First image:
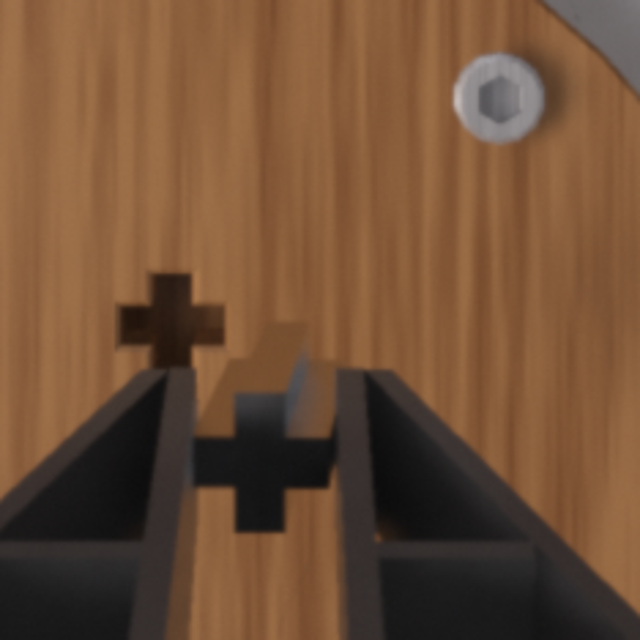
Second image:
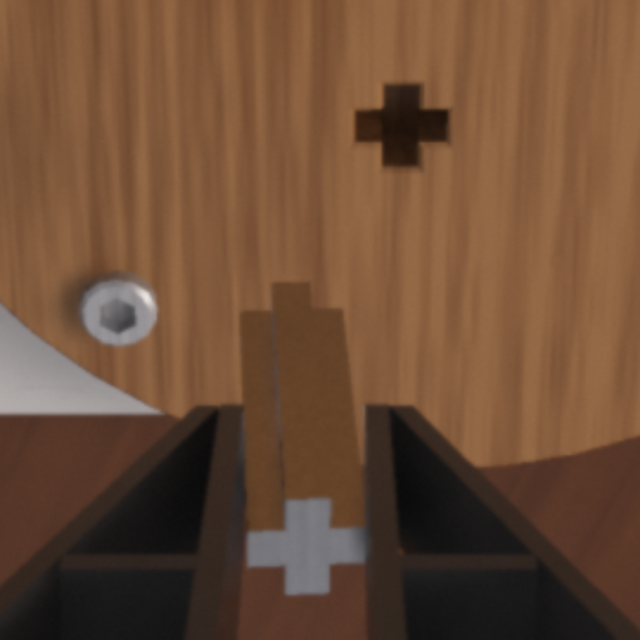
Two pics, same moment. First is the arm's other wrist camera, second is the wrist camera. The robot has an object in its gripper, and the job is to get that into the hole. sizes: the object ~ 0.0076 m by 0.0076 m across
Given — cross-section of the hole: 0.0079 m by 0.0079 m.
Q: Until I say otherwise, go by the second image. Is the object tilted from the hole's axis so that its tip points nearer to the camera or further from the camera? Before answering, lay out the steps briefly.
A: If it were straight, the object would be seen about 33° from end-on
It's seen about 35° from end-on
Its tail end leans 35 - 33 = 2° further from the camera, so its tip points nearer to the camera
=> Nearer
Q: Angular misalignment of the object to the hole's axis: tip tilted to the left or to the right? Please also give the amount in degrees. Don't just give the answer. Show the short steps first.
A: Tip at x=291, y=325
20 mm back along its center line: x=304, y=505
If it were straight, that would be at x=285, y=495
The difference has a component of 18.5 px to the right
At about 15.4 px/mm, that's 18.5 / 15.4 = 1.2 mm
Its tail end leans asin(1.2 / 20) = 3° that way, so its tip points to the left
=> 3 degrees left
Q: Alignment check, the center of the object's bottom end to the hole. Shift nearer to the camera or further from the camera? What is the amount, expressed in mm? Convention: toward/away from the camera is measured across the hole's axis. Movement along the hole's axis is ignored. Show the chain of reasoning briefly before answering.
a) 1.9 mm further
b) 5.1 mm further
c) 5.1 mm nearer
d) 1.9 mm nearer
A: The second image: tip at x=291, y=325, hole at x=400, y=128
The first image: tip at x=288, y=381, hole at x=172, y=326
Let g be the gap along the axis, d the offset away from the second image's camera, and s the offset to the right in the second image
s ≈ -8.9 mm
In the second image it looks 13.9 mm out along the axis: 0.47 g + 0.88 d + 0.05 s = 13.9
In the first image it looks 1.6 mm out along the axis: 0.21 g - 0.95 d + 0.25 s = 1.6
Solving: g = 26.9 mm, d = 1.9 mm
=> d
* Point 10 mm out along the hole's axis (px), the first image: x=165, y=355
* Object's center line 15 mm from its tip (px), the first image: x=271, y=429
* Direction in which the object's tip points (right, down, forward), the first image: [0.06, 0.04, 1.00]
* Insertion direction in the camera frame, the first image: [0.00, 0.00, 1.00]
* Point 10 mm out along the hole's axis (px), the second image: x=404, y=186
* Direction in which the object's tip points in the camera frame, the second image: [-0.06, -0.42, 0.91]
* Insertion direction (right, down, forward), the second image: [0.00, -0.38, 0.92]
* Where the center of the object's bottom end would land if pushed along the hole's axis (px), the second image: x=296, y=150
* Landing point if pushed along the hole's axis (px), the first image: x=290, y=298
